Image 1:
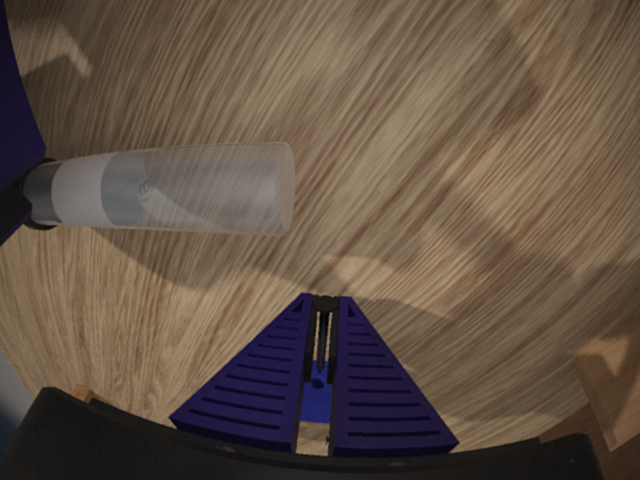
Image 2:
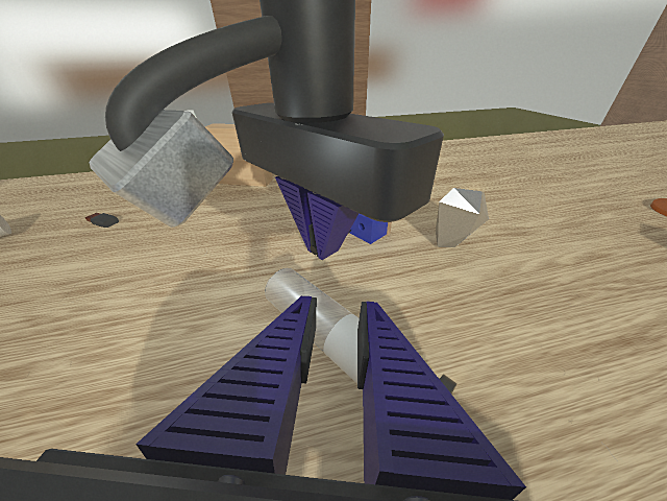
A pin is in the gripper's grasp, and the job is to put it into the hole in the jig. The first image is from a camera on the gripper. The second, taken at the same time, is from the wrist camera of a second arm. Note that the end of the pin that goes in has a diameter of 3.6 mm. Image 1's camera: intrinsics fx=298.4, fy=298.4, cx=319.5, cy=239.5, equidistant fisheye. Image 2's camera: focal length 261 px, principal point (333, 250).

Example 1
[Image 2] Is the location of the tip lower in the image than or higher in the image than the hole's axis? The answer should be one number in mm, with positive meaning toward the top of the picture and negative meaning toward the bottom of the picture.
+2.1

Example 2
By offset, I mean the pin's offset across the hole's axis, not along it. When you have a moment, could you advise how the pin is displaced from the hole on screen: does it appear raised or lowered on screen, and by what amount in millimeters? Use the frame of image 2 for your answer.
Raised, 2.1 mm

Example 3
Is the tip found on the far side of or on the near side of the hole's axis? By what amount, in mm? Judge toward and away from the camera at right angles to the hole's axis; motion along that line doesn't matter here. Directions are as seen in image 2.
near side, 1.6 mm

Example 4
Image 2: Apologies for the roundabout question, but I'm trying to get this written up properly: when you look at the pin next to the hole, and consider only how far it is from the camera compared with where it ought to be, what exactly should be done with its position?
Move it farther from the camera
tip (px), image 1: (319, 373)
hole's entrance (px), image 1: (318, 382)
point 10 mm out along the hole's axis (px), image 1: (319, 371)
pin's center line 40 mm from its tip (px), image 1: (325, 308)
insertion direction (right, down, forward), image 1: [-0.04, 0.86, 0.51]
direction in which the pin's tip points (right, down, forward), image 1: [-0.05, 0.86, 0.52]
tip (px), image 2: (351, 229)
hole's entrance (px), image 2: (361, 226)
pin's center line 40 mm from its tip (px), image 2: (316, 249)
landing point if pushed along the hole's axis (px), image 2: (361, 224)
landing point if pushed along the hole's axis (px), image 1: (318, 387)
